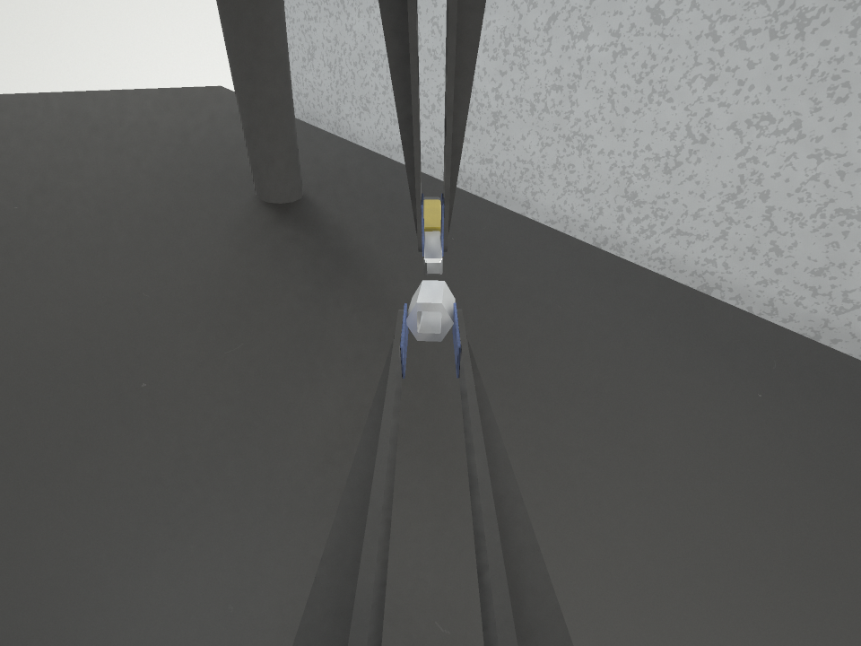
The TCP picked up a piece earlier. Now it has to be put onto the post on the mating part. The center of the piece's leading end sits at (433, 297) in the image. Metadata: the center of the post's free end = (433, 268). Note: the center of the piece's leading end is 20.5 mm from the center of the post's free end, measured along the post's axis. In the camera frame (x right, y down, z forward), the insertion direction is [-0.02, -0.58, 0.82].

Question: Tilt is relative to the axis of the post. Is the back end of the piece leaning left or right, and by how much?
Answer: Left, 4°
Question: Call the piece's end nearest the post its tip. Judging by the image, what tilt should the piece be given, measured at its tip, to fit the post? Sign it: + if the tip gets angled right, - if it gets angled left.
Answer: -4°
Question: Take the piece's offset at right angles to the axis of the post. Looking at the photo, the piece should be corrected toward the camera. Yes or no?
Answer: Yes
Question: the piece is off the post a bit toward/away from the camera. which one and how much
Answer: away, 5 mm
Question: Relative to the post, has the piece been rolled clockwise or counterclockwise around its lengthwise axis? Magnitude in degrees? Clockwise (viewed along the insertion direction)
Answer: 0 degrees
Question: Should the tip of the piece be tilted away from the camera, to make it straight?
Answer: No
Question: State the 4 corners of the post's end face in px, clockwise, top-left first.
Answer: (425, 261), (440, 261), (440, 275), (425, 275)
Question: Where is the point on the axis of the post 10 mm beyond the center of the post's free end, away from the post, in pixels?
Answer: (433, 277)
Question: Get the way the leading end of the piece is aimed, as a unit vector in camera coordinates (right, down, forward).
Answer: [0.06, -0.45, 0.89]
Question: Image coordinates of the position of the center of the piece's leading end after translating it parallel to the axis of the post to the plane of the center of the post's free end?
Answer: (433, 277)
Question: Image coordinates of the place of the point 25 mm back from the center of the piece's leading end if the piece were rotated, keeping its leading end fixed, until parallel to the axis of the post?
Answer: (434, 328)
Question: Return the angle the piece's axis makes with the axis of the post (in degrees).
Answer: 9 degrees
